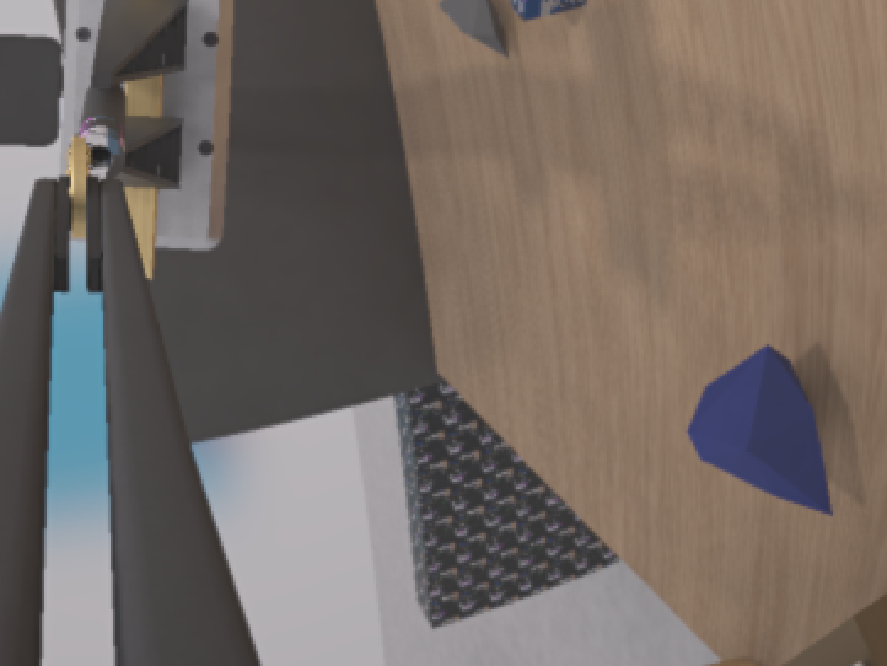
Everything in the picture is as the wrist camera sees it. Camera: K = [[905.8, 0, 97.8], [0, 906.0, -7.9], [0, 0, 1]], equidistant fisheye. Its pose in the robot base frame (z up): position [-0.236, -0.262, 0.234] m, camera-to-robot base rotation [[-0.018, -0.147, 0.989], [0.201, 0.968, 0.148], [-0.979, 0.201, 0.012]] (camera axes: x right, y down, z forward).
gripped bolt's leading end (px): (78, 150)
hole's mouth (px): (99, 158)
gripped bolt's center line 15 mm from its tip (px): (78, 179)
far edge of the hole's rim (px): (98, 169)
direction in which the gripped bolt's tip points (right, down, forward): [-0.02, -0.16, 0.99]
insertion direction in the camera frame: [0.03, -0.16, 0.99]
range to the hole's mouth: 17.0 cm
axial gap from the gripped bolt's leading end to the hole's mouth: 4.5 mm
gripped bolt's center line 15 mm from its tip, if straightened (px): (73, 179)
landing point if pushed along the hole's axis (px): (80, 142)
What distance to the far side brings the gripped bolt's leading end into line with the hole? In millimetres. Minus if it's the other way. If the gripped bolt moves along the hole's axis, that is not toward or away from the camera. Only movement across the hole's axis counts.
2.6
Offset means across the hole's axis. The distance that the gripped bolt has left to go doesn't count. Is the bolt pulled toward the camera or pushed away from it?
pulled
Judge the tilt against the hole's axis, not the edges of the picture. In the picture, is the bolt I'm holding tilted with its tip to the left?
Yes
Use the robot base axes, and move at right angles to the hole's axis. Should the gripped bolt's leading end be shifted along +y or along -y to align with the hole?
+y
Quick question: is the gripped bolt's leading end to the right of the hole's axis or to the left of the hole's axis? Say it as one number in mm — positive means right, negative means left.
-4.0
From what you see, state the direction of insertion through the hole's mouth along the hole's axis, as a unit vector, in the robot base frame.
[1.00, 0.00, -0.05]
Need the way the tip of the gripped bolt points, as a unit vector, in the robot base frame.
[1.00, -0.01, 0.00]
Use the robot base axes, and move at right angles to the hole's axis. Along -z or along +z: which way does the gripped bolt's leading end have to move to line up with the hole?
-z
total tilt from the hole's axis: 3°
